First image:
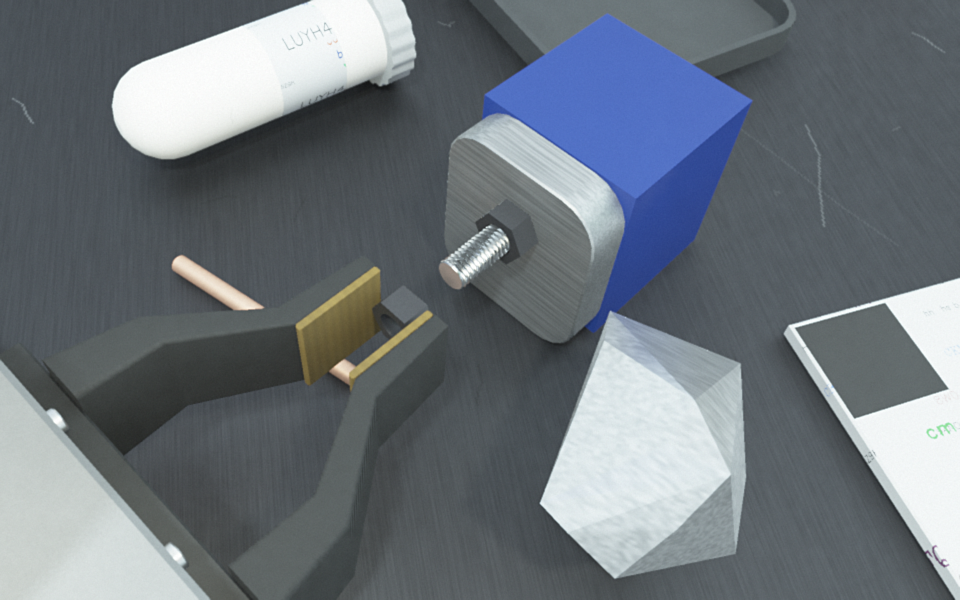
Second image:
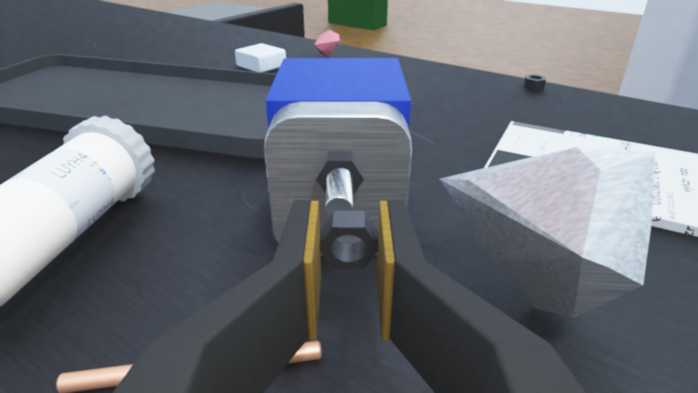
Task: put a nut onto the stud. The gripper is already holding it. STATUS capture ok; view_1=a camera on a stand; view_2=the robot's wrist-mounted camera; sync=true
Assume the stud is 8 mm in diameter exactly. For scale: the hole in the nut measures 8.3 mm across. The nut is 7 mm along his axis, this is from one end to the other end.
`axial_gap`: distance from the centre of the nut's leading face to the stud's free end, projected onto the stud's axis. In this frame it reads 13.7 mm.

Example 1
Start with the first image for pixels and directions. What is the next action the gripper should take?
Tilt the nut's tail end 2° to the near side, pivoting on its leading end. Move the nut 1.5 mm toward the top of the picture and 3.3 mm to the far side. Then push it straight on.
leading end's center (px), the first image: [416, 311]
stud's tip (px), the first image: [450, 276]
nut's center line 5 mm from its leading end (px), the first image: [399, 324]
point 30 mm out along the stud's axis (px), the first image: [352, 352]
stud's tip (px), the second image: [338, 208]
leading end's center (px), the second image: [349, 231]
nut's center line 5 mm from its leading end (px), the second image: [348, 243]
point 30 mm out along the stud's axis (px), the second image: [336, 282]
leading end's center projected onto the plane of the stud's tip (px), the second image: [349, 201]
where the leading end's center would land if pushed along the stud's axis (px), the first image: [459, 277]
